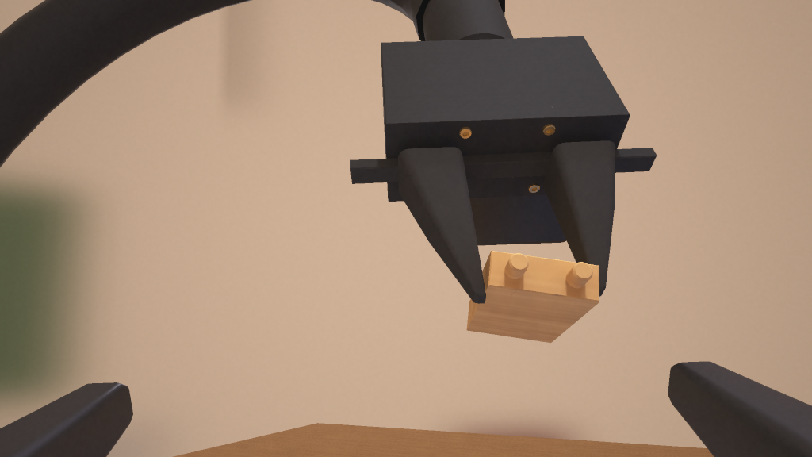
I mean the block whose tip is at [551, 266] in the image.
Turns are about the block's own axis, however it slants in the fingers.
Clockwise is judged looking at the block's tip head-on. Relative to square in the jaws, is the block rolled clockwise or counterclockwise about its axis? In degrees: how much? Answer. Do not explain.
12 degrees clockwise
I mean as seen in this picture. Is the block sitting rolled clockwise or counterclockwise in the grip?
clockwise
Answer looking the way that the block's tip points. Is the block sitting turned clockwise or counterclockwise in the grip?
counterclockwise
